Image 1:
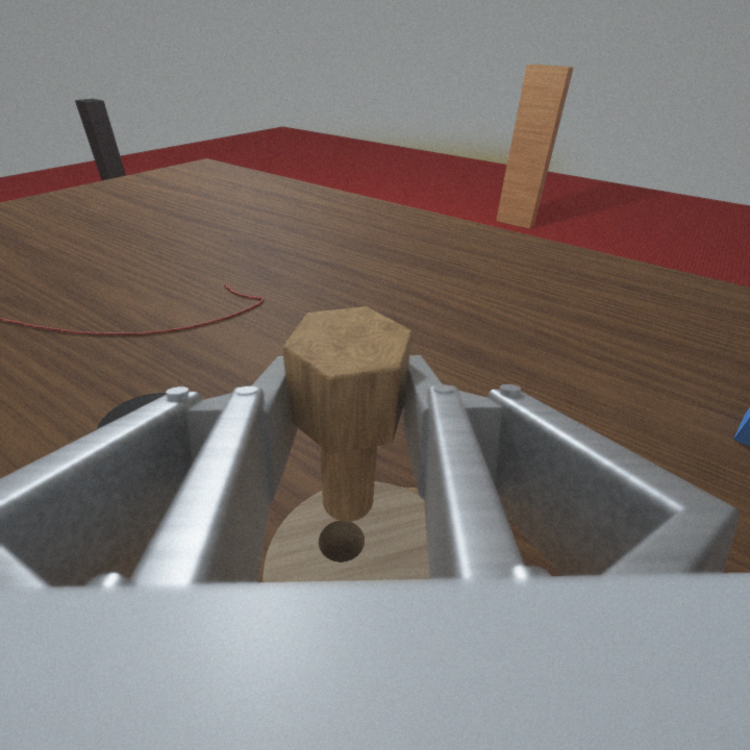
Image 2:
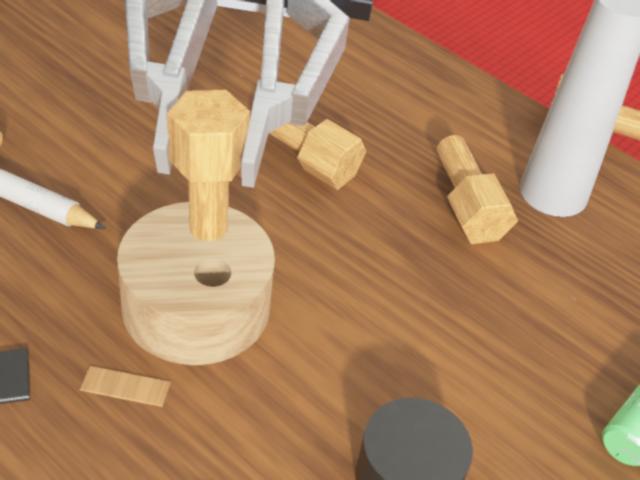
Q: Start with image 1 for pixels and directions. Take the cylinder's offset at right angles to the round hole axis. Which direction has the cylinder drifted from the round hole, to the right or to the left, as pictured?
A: It has drifted to the right.

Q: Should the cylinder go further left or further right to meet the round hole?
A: left

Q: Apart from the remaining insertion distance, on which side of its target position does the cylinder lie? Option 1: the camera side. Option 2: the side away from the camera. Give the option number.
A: 1

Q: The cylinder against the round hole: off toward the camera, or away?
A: toward the camera
